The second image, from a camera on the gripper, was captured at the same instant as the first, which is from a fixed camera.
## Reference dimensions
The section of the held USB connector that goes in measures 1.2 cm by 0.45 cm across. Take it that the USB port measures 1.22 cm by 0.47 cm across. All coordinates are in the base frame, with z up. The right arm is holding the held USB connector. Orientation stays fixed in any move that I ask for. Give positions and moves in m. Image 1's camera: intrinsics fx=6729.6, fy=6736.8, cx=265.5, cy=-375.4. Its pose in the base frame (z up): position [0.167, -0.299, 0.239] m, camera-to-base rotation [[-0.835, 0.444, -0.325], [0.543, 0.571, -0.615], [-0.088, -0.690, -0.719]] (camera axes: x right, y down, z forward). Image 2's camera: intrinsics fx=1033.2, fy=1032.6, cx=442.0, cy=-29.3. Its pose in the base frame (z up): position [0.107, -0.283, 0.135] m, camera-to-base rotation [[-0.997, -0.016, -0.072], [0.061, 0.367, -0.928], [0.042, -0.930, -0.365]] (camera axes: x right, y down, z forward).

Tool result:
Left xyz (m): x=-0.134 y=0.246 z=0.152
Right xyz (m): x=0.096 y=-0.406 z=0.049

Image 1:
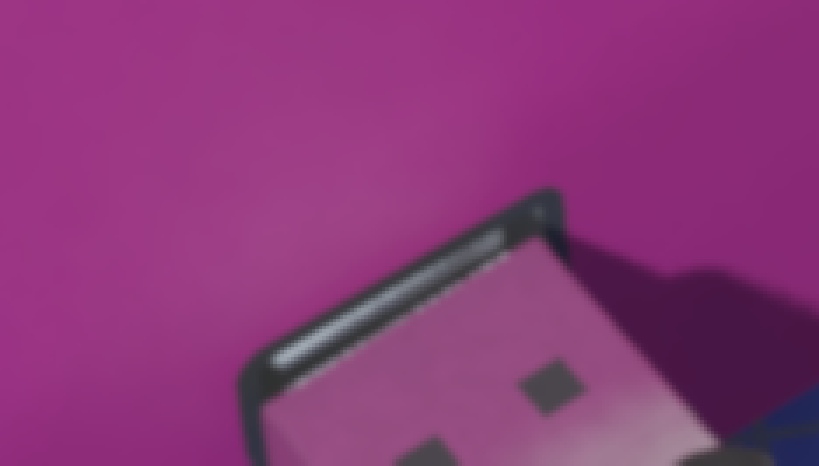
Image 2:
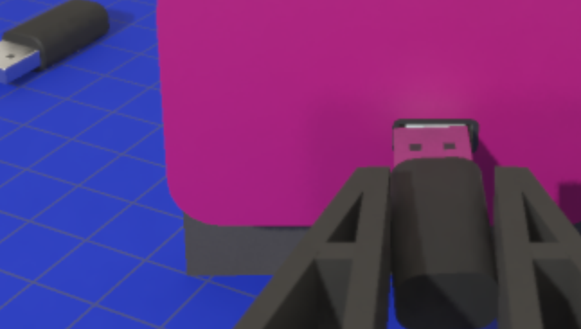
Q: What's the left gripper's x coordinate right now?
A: -0.134
